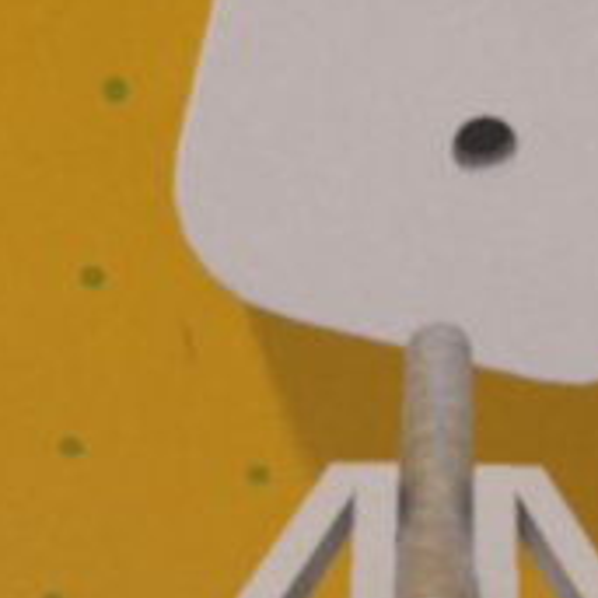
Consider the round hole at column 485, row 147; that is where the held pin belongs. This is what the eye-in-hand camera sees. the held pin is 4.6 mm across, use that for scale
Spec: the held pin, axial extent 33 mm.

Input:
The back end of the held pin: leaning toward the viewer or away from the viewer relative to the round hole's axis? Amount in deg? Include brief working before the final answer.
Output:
If it were straight, the held pin would be seen about 26° from end-on
It's seen about 29° from end-on
Its back end leans 29 - 26 = 3° away from the viewer, so its tip points toward the viewer
Final answer: Away, 3°

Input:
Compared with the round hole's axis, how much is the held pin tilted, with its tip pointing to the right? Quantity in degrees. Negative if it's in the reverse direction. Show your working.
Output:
Tip at [438, 345]
20 mm back along its center line: [435, 504]
If it were straight, that would be at [453, 490]
The difference has a component of 19.9 px to the left
At about 16.46 px/mm, that's 19.9 / 16.46 = 1.2 mm
Its back end leans asin(1.2 / 20) = 3° that way, so its tip points to the right
Final answer: 3

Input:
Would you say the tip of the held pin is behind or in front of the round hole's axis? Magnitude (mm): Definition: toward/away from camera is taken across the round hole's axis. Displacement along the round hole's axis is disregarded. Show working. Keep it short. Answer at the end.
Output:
Tip at [438, 345], round hole at [485, 147]
Gap along the axis ≈ 16.4 mm
Pushed straight in, it lands at [429, 253]
Its miss has a component of 96.9 px away from the viewer
Scale that way ≈ 12.1 px/mm
Offset = 96.9 / 12.1 = 8.0 mm
Final answer: Behind, 8.0 mm
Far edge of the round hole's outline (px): [489, 178]
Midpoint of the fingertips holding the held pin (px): [436, 482]
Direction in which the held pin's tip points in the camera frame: [0.00, -0.51, 0.86]
